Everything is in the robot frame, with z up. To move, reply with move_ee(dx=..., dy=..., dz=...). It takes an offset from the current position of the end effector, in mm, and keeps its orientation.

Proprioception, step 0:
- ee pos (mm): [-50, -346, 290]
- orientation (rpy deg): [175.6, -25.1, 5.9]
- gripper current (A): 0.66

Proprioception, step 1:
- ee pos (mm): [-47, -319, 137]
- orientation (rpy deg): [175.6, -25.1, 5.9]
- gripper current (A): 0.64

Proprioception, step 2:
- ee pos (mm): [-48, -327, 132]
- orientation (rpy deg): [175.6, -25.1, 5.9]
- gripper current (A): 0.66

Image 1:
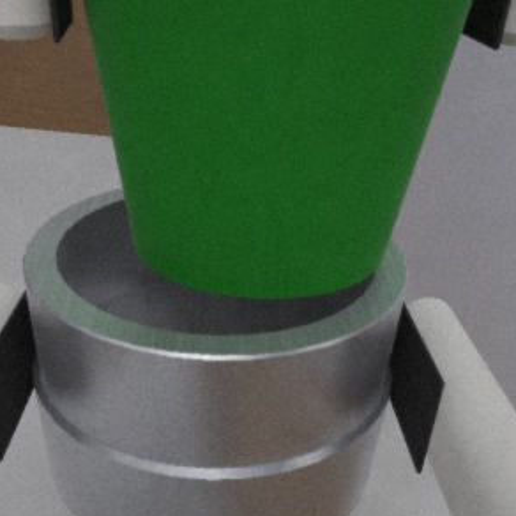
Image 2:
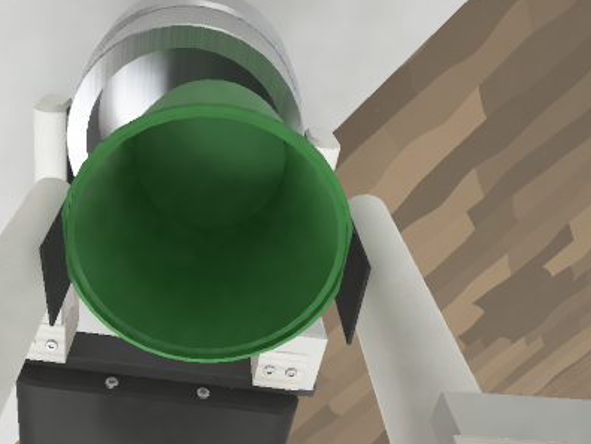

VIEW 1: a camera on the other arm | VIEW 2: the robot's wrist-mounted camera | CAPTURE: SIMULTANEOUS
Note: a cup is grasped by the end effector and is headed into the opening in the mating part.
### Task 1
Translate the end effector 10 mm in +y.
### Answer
move_ee(dx=0, dy=10, dz=0)
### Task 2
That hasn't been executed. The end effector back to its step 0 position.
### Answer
move_ee(dx=-2, dy=-19, dz=158)
